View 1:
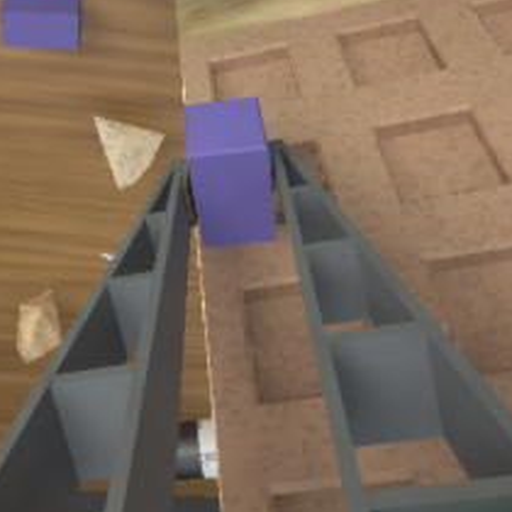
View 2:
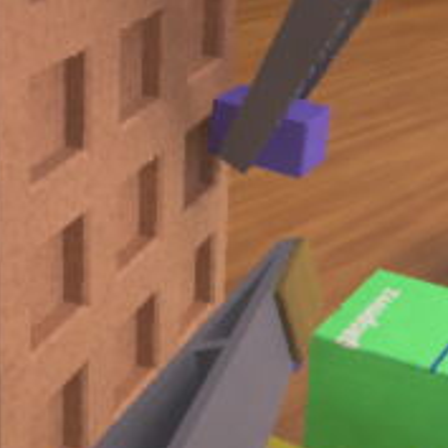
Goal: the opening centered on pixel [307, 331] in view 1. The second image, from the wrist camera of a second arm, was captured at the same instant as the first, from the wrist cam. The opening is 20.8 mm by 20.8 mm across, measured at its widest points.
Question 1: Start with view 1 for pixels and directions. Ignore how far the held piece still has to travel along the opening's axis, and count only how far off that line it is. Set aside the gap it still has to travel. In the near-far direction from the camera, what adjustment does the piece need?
Move it nearer the camera.
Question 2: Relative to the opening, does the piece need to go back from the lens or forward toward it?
Forward toward the lens, 26.5 mm.
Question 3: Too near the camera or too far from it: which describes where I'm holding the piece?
Too far from it.
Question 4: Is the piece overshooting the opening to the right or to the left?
left
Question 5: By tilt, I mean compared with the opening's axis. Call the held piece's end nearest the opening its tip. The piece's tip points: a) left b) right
a
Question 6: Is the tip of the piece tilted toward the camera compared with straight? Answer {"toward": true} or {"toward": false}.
{"toward": true}
